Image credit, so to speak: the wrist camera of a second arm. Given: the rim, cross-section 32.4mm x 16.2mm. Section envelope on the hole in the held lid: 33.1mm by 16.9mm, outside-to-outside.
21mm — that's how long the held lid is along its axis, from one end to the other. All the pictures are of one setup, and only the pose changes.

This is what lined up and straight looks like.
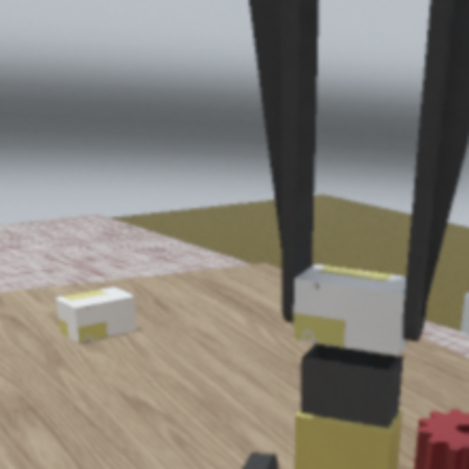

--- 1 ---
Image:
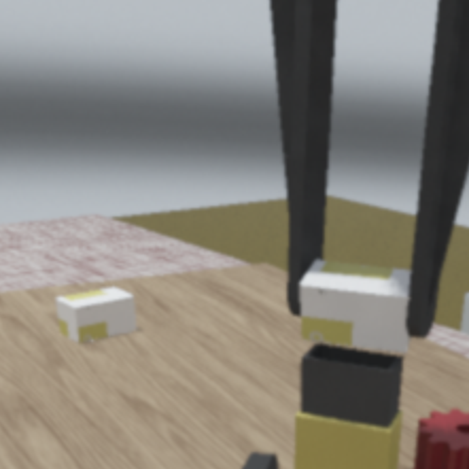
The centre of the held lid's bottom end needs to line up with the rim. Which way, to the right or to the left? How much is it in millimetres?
1.9 mm left
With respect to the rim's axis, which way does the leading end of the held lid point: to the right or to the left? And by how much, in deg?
2° right
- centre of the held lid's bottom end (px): (359, 332)
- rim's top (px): (353, 356)

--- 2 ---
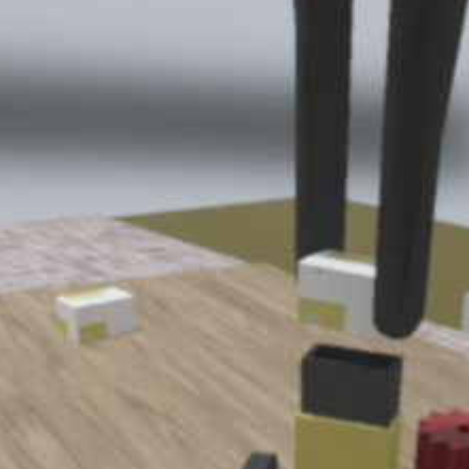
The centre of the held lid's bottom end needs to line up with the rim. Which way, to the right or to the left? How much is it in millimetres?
1.2 mm left
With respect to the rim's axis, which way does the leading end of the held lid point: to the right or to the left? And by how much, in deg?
0°
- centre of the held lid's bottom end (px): (358, 324)
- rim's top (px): (353, 356)

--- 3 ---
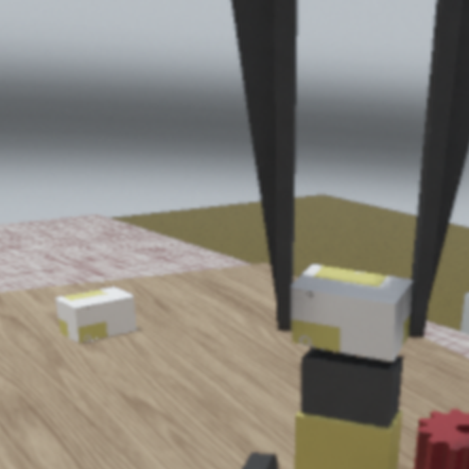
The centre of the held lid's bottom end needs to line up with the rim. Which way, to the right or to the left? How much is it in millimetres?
0.8 mm right
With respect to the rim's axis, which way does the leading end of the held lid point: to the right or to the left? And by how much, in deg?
3° right
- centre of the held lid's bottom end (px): (351, 339)
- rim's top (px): (353, 356)

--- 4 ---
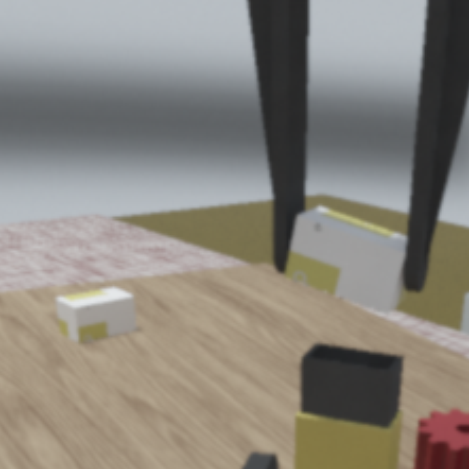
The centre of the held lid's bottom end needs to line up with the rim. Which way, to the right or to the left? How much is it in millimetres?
3.9 mm right
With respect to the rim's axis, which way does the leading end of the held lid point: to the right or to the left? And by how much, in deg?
11° left
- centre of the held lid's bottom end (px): (345, 289)
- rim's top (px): (353, 356)

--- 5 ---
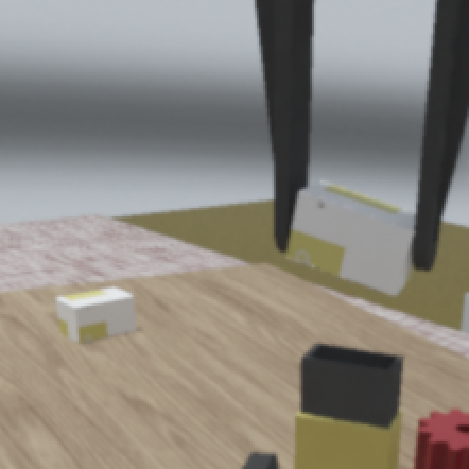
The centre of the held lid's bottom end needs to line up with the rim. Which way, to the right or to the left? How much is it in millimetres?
2.6 mm right
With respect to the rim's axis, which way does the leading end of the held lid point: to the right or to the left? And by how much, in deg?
11° left
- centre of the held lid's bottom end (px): (349, 268)
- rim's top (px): (353, 356)

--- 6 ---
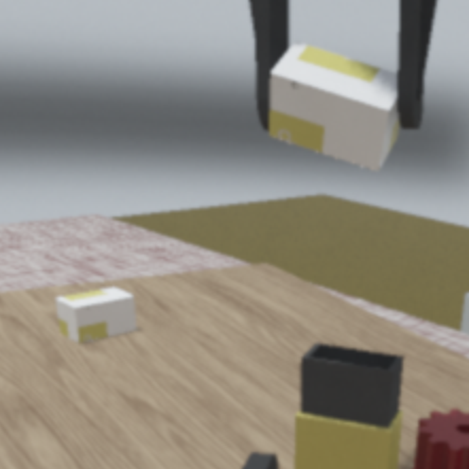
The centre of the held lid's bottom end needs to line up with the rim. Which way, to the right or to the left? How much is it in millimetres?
9.7 mm right
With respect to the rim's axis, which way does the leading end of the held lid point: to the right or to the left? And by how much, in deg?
4° left
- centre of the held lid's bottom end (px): (334, 137)
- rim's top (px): (353, 356)
